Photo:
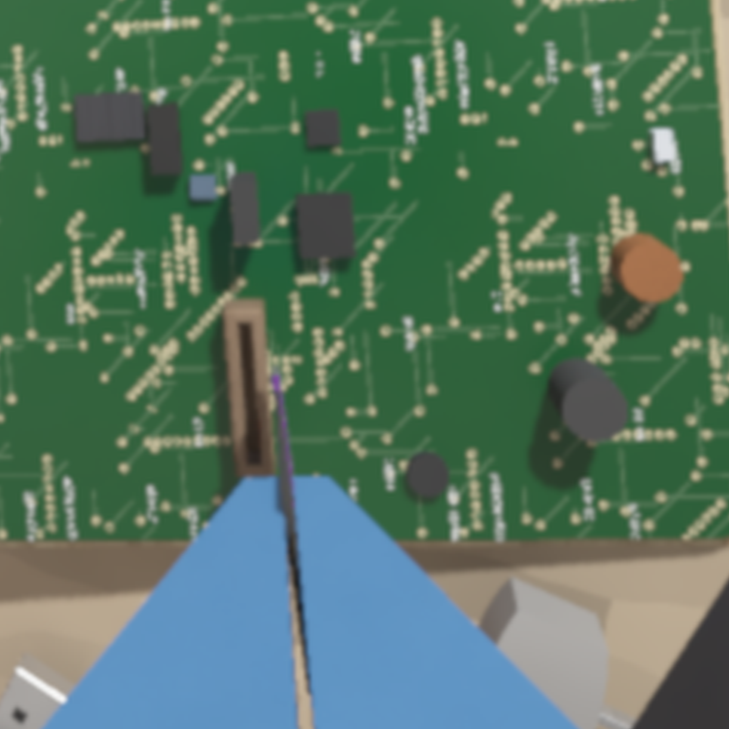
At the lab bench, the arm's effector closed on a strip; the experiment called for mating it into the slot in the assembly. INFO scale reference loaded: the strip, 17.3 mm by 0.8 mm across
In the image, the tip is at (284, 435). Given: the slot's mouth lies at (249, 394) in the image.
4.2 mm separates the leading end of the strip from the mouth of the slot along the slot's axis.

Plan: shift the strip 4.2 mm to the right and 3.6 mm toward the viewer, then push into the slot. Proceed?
No. That move goes the wrong way. Tilt the strip's tail end 2.4 deg away from the viewer, pivoting on its tip. Turn it 3.3 deg clockwise, as seen from its tail end. Shift the strip 4.2 mm to the left and 3.6 mm toward the viewer. Then slide it straight in.
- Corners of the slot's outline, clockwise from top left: (237, 323), (250, 323), (261, 464), (247, 464)
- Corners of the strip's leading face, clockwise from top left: (271, 365), (278, 365), (297, 505), (290, 505)
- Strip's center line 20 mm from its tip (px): (289, 498)
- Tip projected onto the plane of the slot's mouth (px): (283, 422)
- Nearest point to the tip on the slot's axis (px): (249, 405)
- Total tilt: 2.4 deg
